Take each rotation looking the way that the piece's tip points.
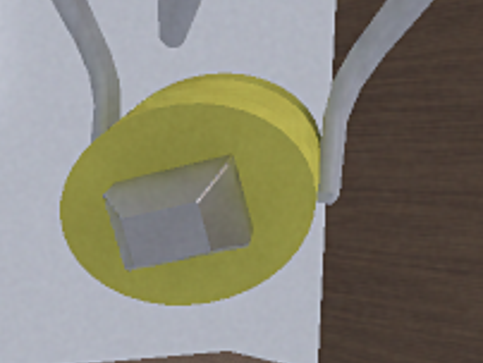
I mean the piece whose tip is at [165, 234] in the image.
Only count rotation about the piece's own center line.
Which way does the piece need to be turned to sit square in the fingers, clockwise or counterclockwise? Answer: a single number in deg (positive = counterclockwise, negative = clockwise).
16

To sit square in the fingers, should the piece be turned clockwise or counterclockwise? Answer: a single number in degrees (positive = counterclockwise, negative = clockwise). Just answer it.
16
